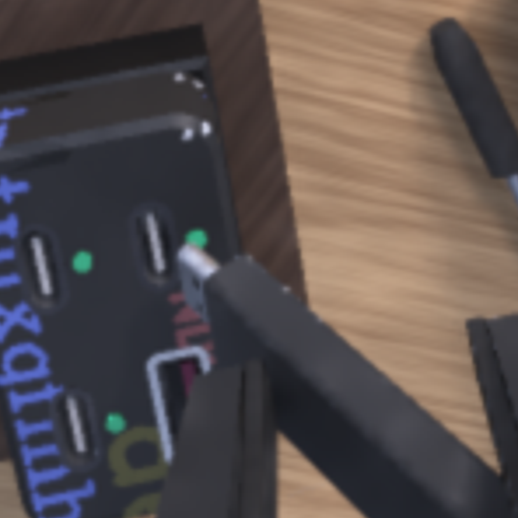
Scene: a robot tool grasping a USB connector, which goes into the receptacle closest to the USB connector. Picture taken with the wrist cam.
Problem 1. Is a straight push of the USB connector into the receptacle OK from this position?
No. Tilt the USB connector's tail end 32 degrees left and 14 degrees towards the camera, pivoting on its tip. Turn it 3 degrees clockwise, as seen from its tail end. Shift the USB connector 3.3 mm left and 1.2 mm towards the camera. Then slide it straight in.
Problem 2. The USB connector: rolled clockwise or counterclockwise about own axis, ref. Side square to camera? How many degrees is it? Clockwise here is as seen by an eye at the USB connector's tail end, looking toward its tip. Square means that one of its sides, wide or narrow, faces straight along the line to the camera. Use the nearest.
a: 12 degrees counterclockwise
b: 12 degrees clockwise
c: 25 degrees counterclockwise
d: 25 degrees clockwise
d
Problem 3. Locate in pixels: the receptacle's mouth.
[155, 246]
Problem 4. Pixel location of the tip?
[189, 272]
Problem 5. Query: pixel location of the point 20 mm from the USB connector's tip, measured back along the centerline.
[314, 389]
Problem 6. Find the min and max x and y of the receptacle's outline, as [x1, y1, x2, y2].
[135, 208, 175, 284]
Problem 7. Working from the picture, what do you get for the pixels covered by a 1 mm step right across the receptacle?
9.4
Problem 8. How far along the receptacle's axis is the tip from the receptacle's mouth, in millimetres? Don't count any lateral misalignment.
4.1 mm
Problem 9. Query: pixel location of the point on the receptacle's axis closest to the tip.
[156, 266]
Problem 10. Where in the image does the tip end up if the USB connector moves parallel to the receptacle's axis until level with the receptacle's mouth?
[187, 253]
